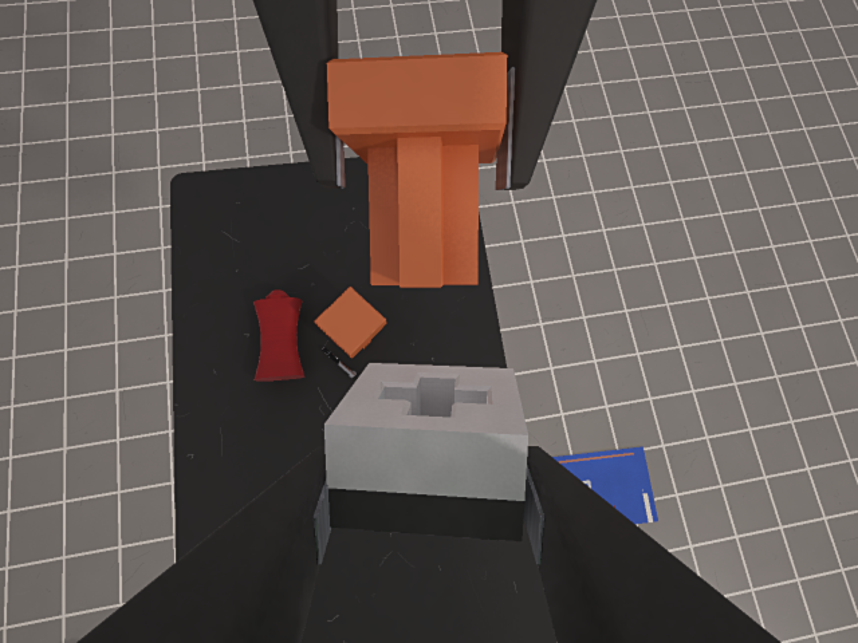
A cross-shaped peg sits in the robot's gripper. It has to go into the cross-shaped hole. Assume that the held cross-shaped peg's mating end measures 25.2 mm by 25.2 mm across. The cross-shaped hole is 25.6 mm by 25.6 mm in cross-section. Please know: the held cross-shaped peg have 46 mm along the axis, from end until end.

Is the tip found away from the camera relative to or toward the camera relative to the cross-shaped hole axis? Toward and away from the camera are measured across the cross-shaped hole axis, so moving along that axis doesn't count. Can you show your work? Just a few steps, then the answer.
Tip at (425, 283), cross-shaped hole at (433, 392)
Gap along the axis ≈ 24.8 mm
Pushed straight in, it lands at (425, 379)
Its miss has a component of 12.1 px away from the camera
Scale that way ≈ 1.44 px/mm
Offset = 12.1 / 1.44 = 8.4 mm
So: away

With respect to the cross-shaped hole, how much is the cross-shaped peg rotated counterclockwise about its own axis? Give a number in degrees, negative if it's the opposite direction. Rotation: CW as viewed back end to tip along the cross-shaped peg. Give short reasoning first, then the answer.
Across its tip, its midline runs from (374, 284) to (477, 283)
Matched to the cross-shaped hole, that would run from (375, 283) to (477, 283)
So it's rolled about 1° counterclockwise
So: 1

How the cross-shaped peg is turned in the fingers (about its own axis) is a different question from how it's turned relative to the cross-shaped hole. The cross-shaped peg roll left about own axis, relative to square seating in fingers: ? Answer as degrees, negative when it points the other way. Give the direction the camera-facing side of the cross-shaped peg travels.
10

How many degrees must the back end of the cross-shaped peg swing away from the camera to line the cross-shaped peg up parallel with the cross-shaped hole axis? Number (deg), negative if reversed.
-5
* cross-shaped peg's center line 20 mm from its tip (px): (424, 199)
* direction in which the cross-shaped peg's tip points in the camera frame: [0.01, 0.99, 0.13]
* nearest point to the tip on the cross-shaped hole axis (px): (434, 289)
